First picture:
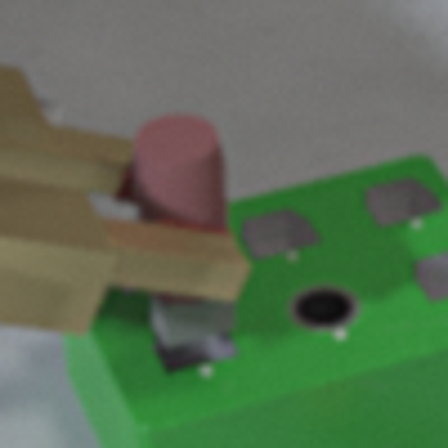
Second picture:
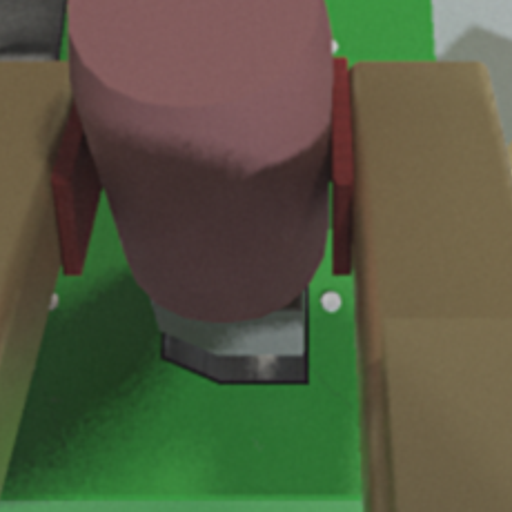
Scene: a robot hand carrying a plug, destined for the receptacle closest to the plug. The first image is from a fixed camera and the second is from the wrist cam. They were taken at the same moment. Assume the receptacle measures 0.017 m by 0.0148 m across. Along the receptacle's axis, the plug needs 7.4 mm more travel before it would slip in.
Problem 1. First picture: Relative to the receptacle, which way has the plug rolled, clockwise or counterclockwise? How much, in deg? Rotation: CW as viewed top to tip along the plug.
0°

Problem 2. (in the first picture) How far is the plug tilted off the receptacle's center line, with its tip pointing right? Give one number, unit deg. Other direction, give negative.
0

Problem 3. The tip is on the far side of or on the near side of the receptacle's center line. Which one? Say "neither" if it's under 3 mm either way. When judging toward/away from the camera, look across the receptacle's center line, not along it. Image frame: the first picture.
neither

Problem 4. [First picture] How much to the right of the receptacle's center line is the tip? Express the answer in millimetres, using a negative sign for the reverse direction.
0.0
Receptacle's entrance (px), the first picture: (192,343)
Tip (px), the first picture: (190,319)
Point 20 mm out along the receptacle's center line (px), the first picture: (187,276)
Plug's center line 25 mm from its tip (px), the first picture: (184,233)
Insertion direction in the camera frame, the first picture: [0.00, 0.70, 0.72]
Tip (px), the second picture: (233,276)
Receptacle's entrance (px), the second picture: (236,302)
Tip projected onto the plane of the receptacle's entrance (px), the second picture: (237,302)
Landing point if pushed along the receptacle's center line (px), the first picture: (192,344)

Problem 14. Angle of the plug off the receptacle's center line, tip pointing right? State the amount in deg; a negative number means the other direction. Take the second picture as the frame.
0
